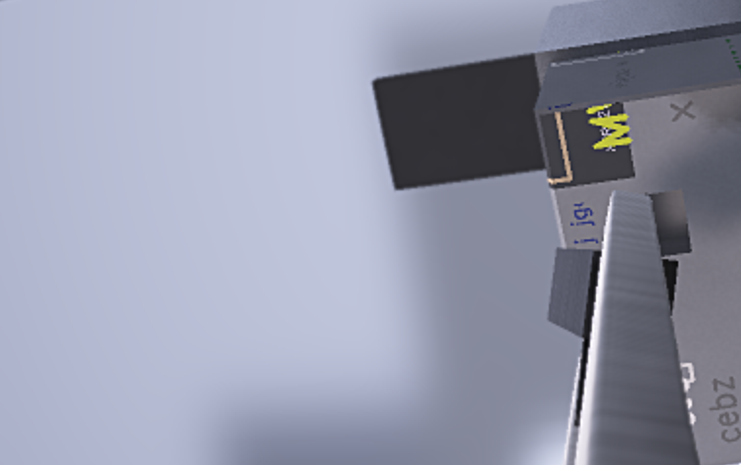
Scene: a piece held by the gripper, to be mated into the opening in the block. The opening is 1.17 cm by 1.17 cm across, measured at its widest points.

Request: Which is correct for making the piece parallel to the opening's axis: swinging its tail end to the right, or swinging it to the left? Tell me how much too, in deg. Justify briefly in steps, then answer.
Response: Tip at (587, 288)
10 mm back along its center line: (601, 292)
If it were straight, that would be at (585, 320)
The difference has a component of 16.5 px to the right
At about 6.86 px/mm, that's 16.5 / 6.86 = 2.4 mm
Its tail end leans asin(2.4 / 10) = 14° that way, so its tip points to the left
Answer: Left, 14 degrees
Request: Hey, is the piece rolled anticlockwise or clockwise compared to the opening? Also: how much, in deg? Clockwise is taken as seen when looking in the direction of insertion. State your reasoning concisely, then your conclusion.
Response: Across its tip, its midline runs from (583, 324) to (592, 252)
Matched to the opening, that would run from (595, 323) to (579, 252)
So it's rolled about 20° clockwise
Answer: Clockwise, 20 degrees
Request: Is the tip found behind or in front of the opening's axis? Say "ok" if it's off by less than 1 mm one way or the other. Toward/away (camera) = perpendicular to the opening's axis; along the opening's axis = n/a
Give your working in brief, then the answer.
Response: Tip at (587, 288), opening at (652, 226)
Gap along the axis ≈ 12.7 mm
Pushed straight in, it lands at (590, 252)
Its miss has a component of 27.0 px away from the viewer
Scale that way ≈ 5.38 px/mm
Offset = 27.0 / 5.38 = 5.0 mm
Answer: Behind
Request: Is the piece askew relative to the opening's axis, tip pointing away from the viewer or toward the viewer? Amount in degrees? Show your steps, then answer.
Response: Tip at (587, 288)
10 mm back along its center line: (601, 292)
If it were straight, that would be at (585, 320)
The difference has a component of 24.6 px toward the viewer
At about 5.92 px/mm, that's 24.6 / 5.92 = 4.2 mm
Its tail end leans asin(4.2 / 10) = 25° that way, so its tip points away from the viewer
Answer: Away, 25 degrees
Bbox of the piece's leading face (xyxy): [547, 247, 627, 328]
